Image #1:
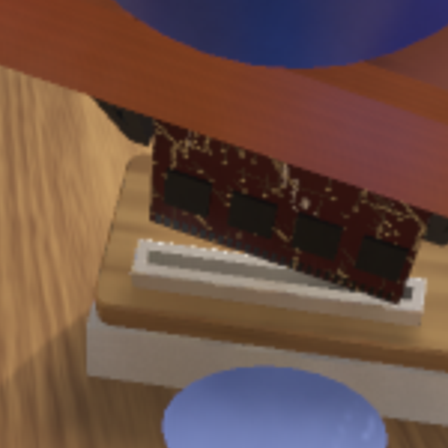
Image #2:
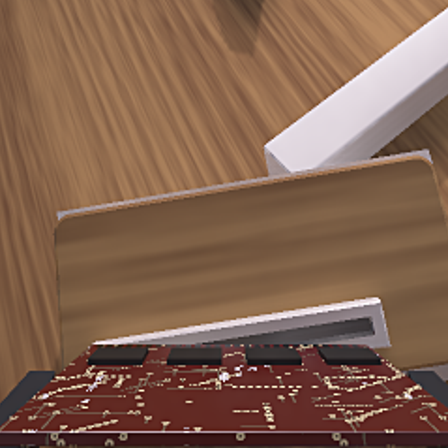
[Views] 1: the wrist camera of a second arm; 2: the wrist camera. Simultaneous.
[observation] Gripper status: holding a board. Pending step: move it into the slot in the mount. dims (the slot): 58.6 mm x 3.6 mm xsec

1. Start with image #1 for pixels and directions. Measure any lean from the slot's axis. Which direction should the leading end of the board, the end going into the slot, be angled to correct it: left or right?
right
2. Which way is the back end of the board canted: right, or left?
It's canted right.
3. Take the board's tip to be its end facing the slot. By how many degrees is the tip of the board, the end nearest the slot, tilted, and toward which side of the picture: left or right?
6.1° to the left
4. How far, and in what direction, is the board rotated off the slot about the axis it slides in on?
8.8 degrees clockwise
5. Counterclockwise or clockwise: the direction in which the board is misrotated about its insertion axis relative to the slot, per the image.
clockwise
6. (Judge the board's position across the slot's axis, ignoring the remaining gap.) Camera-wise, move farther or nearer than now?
Nearer
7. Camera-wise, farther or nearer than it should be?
Farther
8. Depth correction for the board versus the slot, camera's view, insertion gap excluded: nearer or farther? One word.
nearer
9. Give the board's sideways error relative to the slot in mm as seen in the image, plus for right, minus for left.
-0.9 mm
